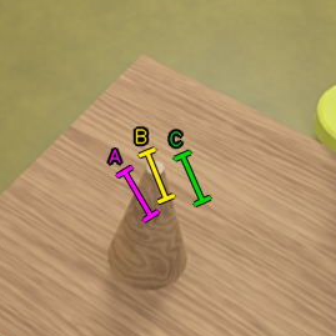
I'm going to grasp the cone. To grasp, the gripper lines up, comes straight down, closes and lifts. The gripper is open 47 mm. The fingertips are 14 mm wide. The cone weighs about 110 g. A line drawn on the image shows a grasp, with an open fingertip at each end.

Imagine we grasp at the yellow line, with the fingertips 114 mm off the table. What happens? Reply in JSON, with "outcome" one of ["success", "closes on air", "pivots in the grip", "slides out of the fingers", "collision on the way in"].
{"outcome": "success"}
